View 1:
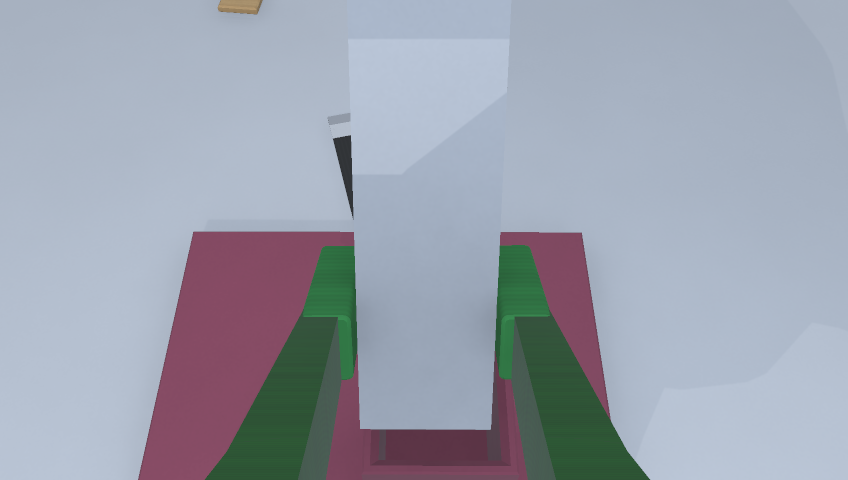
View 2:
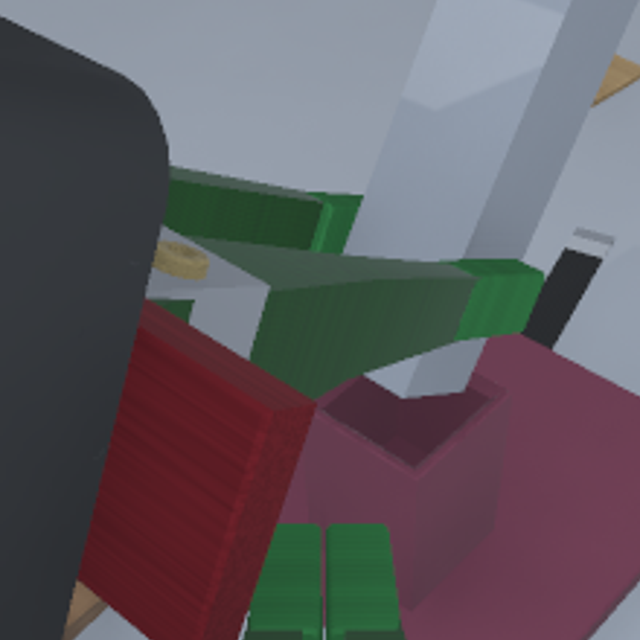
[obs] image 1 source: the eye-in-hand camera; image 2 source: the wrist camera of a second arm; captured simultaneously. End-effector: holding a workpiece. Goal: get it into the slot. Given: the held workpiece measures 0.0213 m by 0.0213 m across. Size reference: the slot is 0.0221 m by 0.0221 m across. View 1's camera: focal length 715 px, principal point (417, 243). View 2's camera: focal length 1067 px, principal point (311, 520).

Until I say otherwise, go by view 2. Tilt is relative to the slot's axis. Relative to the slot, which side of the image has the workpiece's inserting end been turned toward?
Left
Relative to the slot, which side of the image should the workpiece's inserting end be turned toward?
Right
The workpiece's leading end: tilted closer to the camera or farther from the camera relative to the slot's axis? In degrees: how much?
Closer, 28°
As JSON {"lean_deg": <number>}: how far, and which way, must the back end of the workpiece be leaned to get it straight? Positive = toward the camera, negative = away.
{"lean_deg": 28}
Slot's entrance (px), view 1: (439, 398)
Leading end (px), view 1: (425, 393)
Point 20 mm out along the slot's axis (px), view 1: (442, 351)
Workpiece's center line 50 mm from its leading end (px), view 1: (427, 111)
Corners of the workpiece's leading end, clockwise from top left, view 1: (368, 362), (480, 363), (490, 430), (360, 429)
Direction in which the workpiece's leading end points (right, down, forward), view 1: [0.00, 0.93, 0.36]
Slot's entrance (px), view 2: (406, 398)
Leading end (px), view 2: (387, 368)
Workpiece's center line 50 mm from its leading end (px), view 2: (503, 85)
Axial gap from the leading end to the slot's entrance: 7.6 mm
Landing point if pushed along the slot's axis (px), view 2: (387, 398)
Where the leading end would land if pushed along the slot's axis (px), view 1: (424, 409)
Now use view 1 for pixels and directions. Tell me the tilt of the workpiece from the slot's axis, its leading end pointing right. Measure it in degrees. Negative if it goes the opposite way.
1
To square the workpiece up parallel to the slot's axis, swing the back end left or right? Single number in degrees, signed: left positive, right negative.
-1
